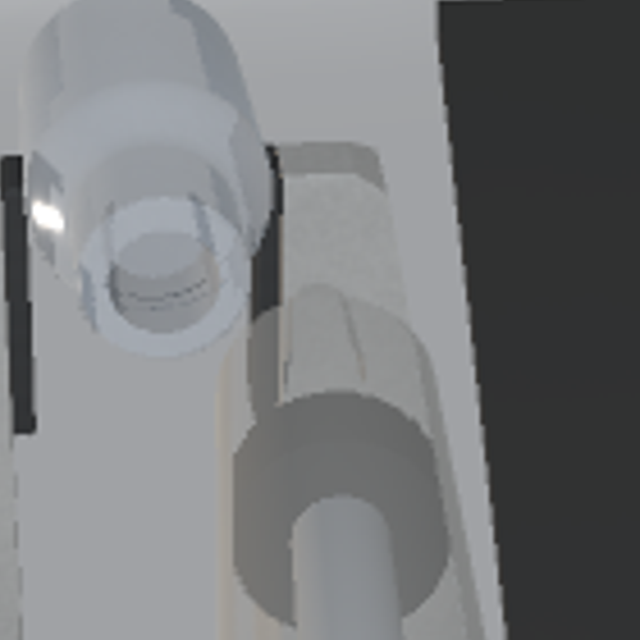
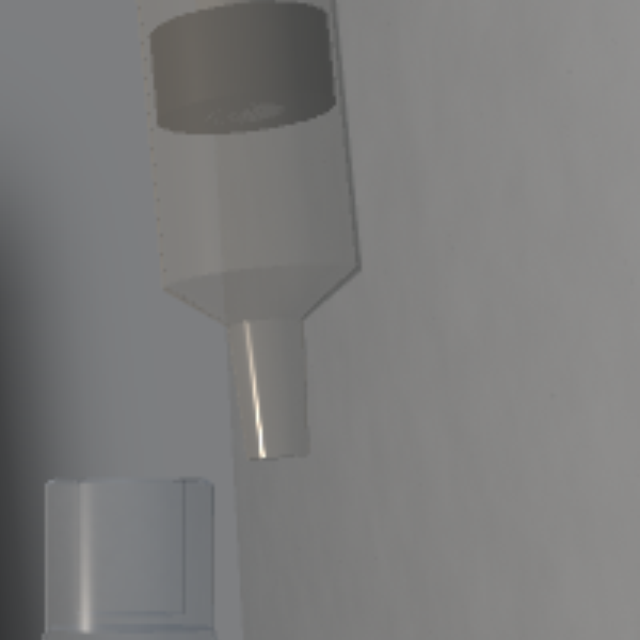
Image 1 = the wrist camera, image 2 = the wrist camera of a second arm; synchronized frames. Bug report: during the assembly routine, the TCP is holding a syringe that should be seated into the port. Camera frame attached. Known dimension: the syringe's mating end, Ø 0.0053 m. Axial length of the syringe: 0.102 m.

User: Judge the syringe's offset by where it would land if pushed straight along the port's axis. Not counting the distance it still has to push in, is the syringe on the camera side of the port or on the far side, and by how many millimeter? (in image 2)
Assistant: On the camera side, 1.2 mm.
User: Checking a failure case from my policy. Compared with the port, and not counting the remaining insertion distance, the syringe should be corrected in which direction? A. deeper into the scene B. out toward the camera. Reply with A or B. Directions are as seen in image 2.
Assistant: A
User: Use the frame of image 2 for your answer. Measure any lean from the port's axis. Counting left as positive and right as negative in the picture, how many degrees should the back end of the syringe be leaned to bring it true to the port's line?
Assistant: -5°
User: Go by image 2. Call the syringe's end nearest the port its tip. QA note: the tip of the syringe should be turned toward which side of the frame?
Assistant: Left
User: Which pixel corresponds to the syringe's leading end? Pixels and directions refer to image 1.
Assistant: (318, 312)
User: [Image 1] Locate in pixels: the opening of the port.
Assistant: (164, 282)
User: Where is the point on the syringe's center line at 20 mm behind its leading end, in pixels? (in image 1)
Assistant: (332, 455)
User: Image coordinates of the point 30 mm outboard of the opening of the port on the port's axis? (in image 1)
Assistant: (203, 500)
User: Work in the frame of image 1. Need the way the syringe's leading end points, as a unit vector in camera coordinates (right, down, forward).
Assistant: [0.01, -0.34, 0.94]
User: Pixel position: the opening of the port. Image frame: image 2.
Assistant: (129, 480)
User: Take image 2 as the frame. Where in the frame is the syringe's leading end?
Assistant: (278, 457)
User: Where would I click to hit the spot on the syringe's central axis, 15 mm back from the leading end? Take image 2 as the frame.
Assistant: (257, 241)
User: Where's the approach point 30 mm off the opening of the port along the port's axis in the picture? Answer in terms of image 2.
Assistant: (128, 54)
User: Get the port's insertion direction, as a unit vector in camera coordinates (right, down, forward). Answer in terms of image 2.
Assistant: [0.00, 1.00, -0.05]
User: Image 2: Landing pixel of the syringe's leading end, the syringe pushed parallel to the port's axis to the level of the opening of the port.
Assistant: (278, 479)
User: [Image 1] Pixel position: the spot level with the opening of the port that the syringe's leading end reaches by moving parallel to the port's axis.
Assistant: (315, 303)
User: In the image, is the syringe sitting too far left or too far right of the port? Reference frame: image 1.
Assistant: Right
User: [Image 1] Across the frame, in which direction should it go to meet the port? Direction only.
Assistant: left
